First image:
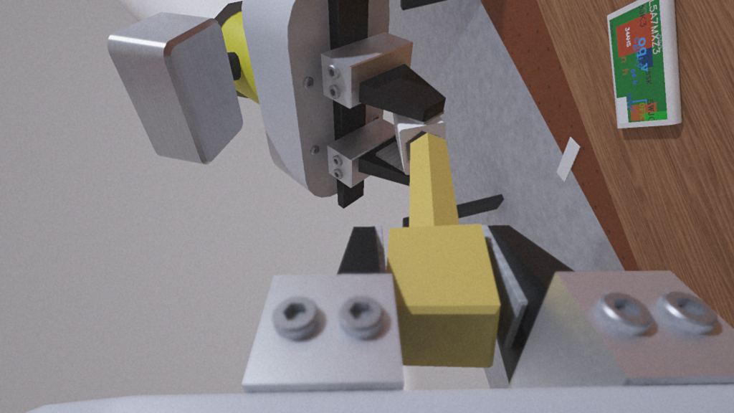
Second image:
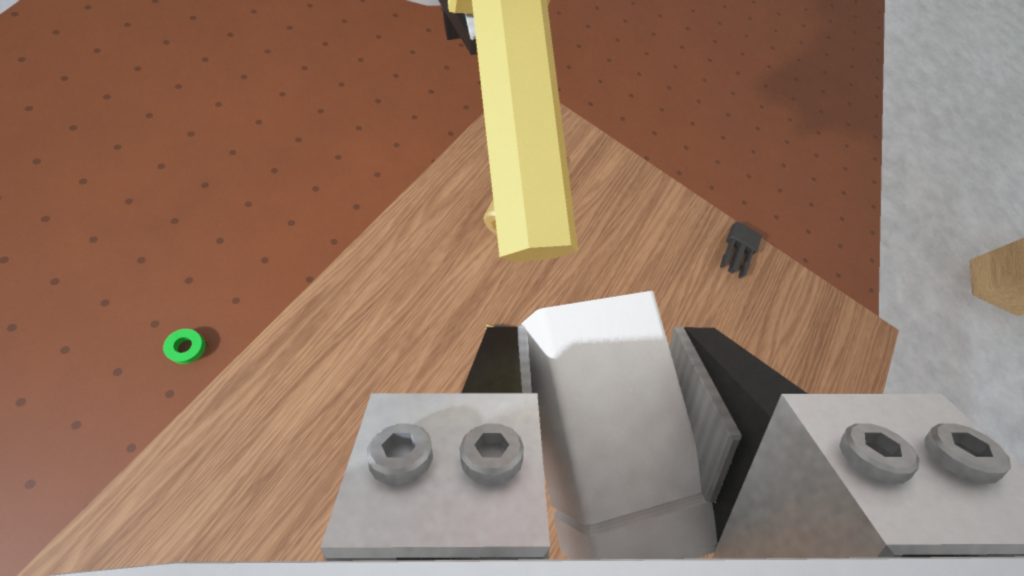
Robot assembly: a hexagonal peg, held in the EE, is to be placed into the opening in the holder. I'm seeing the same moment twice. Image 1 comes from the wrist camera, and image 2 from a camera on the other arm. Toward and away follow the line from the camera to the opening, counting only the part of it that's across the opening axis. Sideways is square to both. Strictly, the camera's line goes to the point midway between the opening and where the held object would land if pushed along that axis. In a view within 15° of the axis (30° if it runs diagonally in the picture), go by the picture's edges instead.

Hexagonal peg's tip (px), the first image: (428, 150)
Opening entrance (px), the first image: (423, 149)
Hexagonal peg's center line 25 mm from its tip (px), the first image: (431, 191)
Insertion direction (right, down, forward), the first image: [-0.02, -0.55, 0.84]
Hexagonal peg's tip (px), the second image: (539, 254)
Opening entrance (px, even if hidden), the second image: (579, 312)
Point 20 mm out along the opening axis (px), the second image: (553, 204)
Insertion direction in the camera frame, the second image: [0.20, 0.95, -0.23]
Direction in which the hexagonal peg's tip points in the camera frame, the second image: [0.11, 0.99, -0.11]
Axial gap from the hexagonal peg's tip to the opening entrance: 11.2 mm
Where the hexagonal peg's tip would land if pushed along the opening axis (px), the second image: (554, 316)
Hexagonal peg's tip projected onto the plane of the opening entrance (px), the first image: (423, 138)
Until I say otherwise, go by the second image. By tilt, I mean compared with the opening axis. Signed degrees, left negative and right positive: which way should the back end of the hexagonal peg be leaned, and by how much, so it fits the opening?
-6°
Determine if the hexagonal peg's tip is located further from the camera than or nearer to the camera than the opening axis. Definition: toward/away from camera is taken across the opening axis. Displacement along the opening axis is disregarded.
Nearer
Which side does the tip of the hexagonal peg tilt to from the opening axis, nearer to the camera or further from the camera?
Further
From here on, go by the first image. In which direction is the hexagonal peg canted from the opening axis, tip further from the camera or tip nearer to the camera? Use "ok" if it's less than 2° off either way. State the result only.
ok
